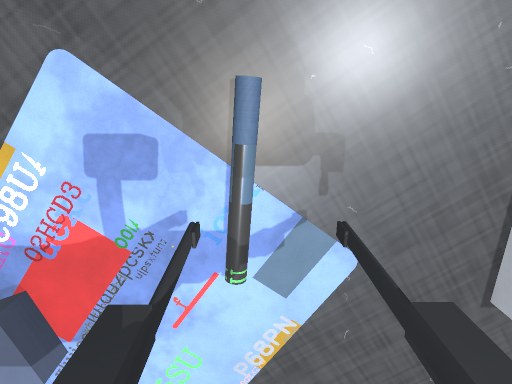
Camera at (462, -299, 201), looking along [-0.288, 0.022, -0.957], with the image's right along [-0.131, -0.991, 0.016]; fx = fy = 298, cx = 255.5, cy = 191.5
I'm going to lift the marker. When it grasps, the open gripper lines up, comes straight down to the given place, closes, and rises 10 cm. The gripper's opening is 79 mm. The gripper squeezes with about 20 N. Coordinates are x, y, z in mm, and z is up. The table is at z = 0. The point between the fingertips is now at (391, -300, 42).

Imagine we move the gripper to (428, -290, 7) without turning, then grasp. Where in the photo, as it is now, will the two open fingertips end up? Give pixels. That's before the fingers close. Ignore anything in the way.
(183, 157) and (303, 157)

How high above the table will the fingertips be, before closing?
7 mm

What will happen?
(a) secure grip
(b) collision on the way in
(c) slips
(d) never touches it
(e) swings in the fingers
a

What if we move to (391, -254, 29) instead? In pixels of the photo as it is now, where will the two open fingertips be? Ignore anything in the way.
(131, 229) and (258, 229)

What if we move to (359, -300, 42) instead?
(209, 276) and (339, 275)

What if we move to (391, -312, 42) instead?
(221, 226) and (357, 225)

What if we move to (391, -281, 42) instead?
(167, 232) and (304, 232)
